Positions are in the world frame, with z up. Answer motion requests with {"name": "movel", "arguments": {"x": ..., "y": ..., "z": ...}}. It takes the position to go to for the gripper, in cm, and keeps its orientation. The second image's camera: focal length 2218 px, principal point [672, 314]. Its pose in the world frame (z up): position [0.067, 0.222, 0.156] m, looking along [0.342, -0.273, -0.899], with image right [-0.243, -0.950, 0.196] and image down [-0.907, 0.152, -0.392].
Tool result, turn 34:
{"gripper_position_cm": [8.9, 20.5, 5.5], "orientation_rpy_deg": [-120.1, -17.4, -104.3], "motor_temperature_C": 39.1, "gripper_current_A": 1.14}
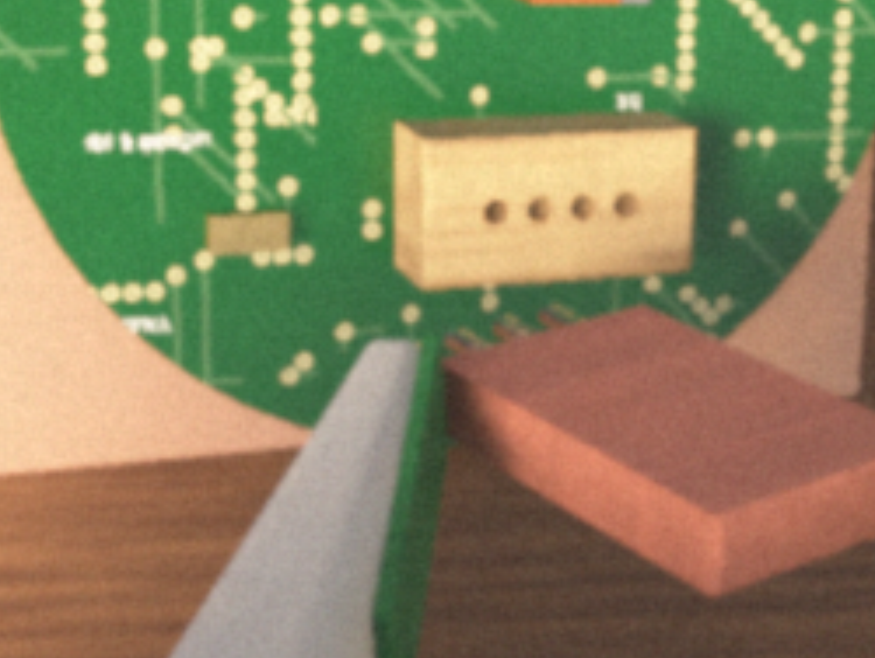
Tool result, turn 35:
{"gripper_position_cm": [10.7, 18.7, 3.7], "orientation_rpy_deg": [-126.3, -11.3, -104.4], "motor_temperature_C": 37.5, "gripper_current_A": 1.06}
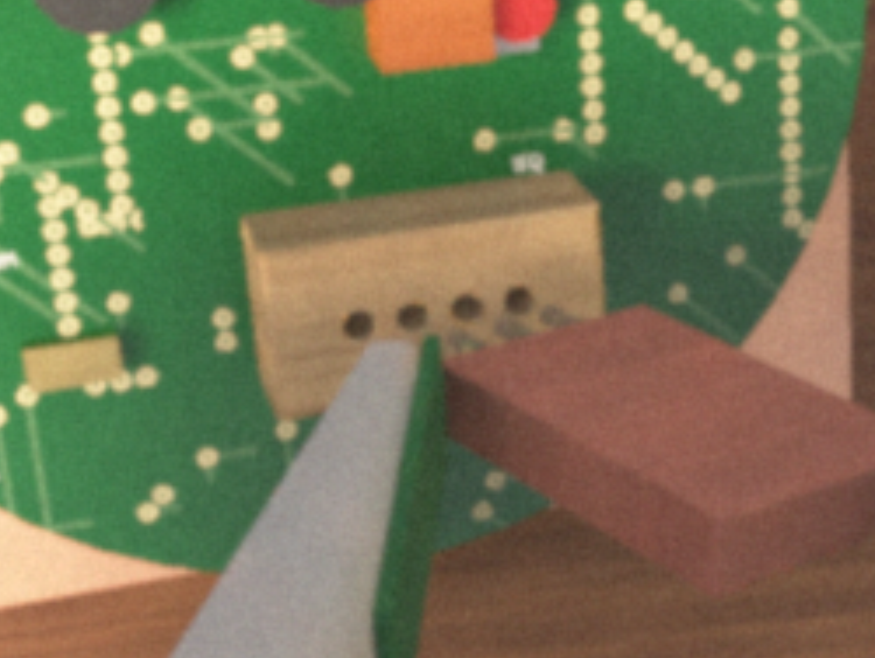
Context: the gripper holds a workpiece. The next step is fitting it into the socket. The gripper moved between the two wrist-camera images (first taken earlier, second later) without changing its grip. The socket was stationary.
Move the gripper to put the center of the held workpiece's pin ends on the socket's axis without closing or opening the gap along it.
{"name": "movel", "arguments": {"x": 10.7, "y": 18.9, "z": 3.7}}
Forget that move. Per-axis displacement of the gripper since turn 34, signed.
[1.8, -1.8, -1.8]
